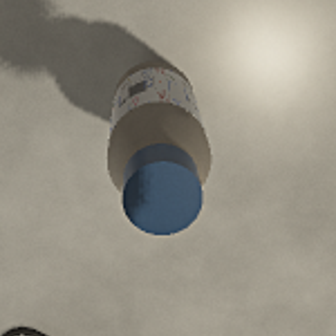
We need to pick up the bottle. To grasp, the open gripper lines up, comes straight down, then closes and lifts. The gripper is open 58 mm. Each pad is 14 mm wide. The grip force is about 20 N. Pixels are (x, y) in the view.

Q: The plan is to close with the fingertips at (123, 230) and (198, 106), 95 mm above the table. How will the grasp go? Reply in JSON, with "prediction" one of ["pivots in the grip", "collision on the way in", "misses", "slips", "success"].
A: {"prediction": "success"}
